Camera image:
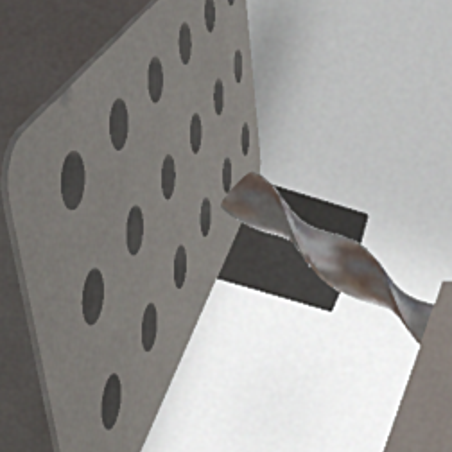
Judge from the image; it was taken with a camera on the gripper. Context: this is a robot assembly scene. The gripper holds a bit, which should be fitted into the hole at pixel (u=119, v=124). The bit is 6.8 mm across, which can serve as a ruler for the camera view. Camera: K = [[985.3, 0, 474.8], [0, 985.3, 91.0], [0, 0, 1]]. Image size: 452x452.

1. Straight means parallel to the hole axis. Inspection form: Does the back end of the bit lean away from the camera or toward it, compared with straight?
The back end leans 12.6° toward the camera.
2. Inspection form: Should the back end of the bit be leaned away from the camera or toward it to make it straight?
The back end should be leaned 12.6° away from the camera.
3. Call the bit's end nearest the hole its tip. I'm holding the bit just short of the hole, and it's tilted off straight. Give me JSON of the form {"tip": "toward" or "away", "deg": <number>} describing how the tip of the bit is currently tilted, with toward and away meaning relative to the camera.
{"tip": "away", "deg": 12.6}
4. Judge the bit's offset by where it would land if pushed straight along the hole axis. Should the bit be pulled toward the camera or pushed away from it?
pushed
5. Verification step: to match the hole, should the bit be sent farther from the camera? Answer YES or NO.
YES
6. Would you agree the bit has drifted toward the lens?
Yes
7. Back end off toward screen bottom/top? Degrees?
Toward screen bottom, 32.2°
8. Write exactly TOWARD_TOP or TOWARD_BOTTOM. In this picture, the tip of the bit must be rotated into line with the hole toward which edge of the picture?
TOWARD_BOTTOM
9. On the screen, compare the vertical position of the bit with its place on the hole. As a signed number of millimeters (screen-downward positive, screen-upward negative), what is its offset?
+9 mm
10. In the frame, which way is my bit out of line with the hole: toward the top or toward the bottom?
bottom
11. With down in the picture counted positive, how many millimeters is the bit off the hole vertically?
9 mm
